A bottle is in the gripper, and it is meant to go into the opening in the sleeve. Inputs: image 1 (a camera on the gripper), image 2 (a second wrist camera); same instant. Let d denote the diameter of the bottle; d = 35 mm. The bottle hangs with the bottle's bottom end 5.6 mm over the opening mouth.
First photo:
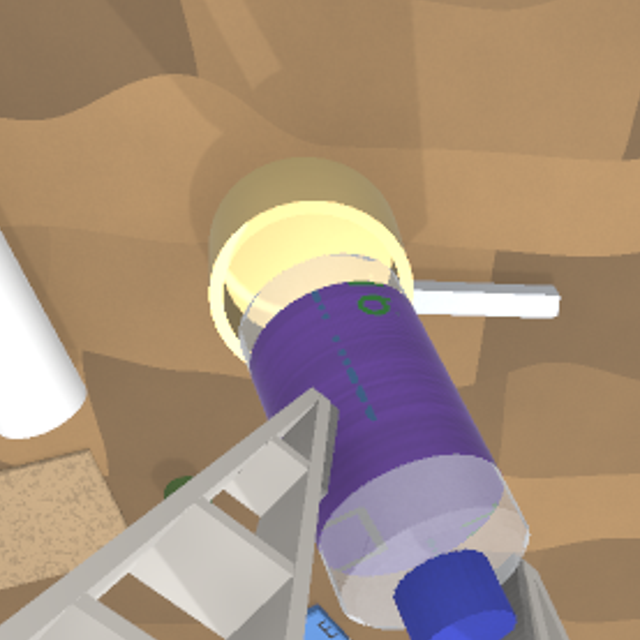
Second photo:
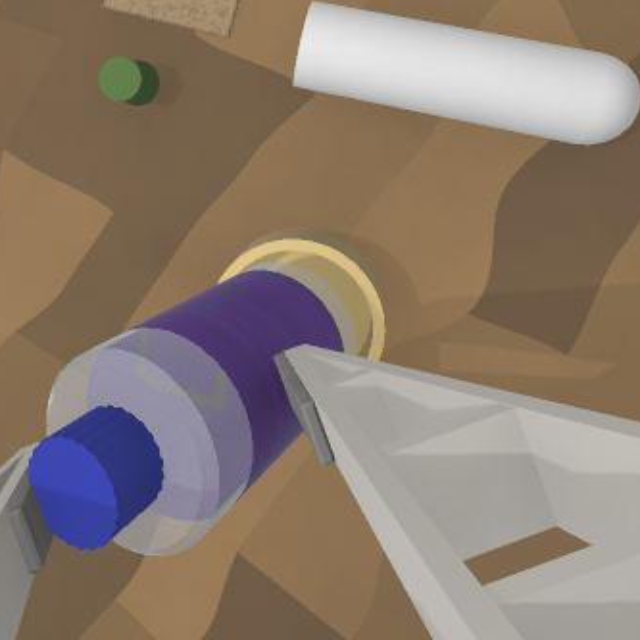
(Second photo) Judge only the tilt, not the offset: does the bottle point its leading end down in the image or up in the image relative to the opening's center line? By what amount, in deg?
4.8° up

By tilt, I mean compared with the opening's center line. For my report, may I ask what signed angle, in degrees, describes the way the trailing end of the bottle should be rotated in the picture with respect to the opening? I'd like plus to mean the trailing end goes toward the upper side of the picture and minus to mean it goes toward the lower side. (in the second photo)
+4.8°

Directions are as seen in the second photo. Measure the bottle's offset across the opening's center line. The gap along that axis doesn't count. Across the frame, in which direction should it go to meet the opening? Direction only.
right

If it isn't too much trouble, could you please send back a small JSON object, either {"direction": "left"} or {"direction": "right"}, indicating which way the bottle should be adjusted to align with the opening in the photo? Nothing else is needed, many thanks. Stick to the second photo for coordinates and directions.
{"direction": "right"}

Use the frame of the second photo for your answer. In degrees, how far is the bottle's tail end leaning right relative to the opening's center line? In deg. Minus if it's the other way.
-19.9

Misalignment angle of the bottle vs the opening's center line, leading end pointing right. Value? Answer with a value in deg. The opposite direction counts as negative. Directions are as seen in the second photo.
+19.9

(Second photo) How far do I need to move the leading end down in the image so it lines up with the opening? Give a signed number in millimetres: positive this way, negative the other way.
0

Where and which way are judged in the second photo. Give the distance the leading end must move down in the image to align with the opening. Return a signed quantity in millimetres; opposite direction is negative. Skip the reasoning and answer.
0
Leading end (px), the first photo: (319, 314)
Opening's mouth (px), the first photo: (312, 297)
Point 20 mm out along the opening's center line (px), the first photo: (320, 348)
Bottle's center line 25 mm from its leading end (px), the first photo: (360, 404)
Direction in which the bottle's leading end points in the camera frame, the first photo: [-0.36, -0.77, 0.52]
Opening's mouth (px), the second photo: (294, 325)
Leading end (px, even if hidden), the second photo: (287, 333)
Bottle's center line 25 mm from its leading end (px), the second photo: (237, 370)
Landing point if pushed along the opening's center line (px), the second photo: (289, 327)
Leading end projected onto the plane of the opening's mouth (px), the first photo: (317, 300)

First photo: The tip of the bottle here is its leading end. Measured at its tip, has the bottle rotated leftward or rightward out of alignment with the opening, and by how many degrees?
Leftward, 11.5°

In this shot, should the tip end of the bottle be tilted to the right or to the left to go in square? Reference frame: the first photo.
It should be tilted to the right.
